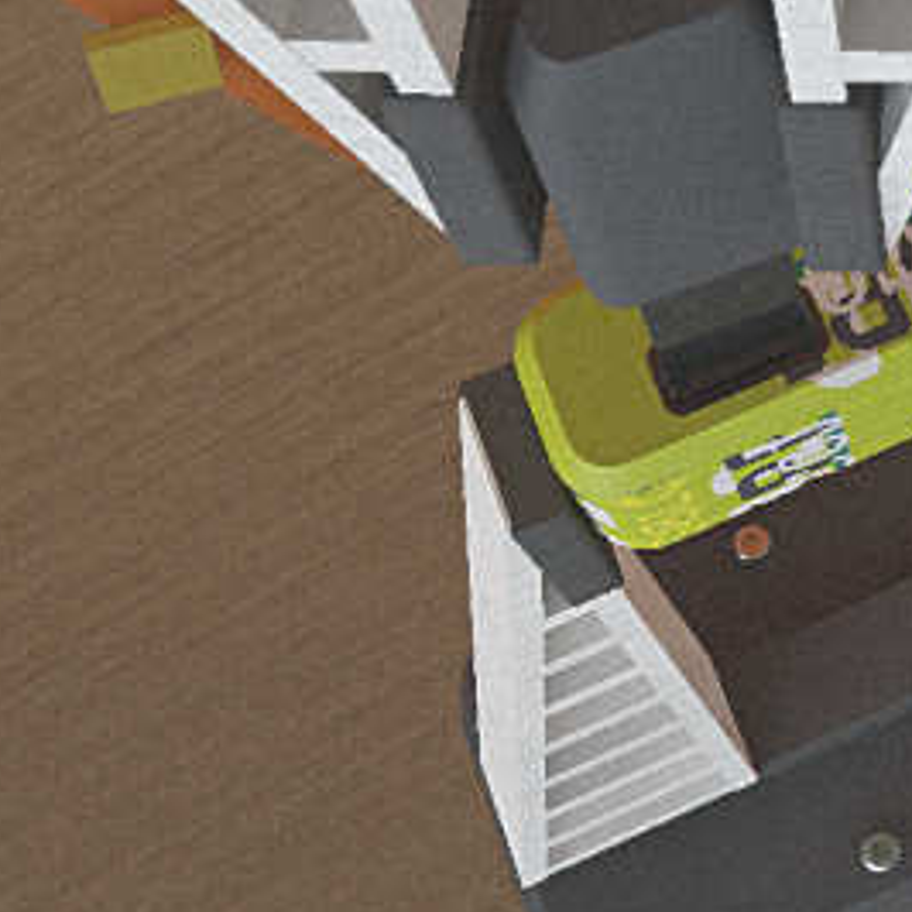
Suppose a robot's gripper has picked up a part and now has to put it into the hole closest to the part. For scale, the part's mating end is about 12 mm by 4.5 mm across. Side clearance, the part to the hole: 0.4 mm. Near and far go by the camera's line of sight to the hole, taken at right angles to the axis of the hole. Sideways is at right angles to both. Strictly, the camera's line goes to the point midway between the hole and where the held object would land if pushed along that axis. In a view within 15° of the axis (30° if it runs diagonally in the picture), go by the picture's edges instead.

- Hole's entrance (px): (738, 349)
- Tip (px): (719, 301)
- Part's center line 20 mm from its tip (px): (686, 181)
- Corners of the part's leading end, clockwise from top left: (637, 303), (782, 250), (802, 298), (655, 353)
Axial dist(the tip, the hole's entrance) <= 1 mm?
No
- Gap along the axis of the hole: 10.1 mm
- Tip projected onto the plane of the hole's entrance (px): (739, 349)
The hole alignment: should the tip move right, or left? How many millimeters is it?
0.1 mm left
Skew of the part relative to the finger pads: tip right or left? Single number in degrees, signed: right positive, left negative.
0
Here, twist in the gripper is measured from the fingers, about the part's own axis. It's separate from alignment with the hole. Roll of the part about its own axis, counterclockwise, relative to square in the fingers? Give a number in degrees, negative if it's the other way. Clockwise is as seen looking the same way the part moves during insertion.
24
